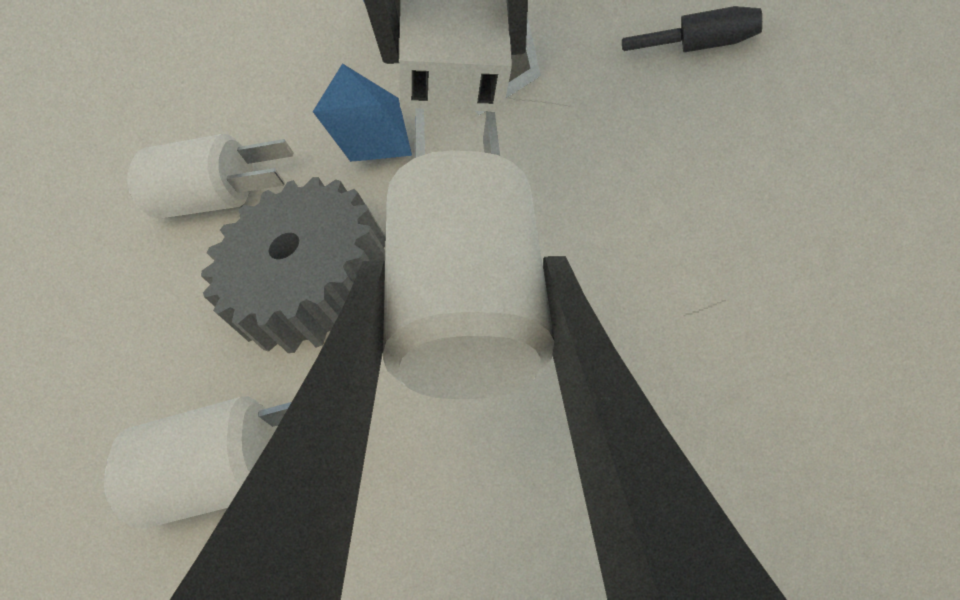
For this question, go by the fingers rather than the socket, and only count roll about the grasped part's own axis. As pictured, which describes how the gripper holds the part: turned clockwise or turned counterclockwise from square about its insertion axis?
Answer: It's held turned clockwise from square.
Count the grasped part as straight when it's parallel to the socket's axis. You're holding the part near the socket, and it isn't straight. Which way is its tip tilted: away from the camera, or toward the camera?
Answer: away
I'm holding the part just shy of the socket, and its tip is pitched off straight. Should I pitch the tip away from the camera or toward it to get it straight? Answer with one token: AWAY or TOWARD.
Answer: TOWARD
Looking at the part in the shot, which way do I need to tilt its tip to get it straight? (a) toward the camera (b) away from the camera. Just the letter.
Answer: a
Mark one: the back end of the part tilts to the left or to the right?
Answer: right
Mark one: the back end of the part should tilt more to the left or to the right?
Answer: left
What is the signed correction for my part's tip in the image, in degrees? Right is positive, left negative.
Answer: 2°
